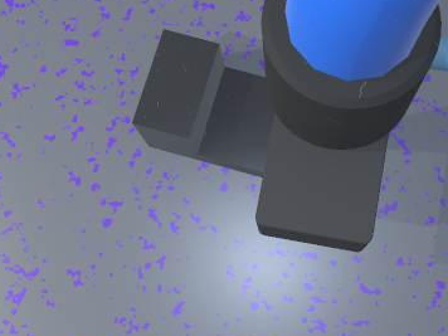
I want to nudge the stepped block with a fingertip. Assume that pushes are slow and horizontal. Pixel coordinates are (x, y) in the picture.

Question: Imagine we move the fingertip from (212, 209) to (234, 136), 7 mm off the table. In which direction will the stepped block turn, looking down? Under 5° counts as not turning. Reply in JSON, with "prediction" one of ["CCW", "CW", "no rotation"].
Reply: {"prediction": "CCW"}

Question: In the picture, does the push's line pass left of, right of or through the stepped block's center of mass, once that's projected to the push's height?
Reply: Right of it

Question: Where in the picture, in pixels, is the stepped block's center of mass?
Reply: (203, 105)
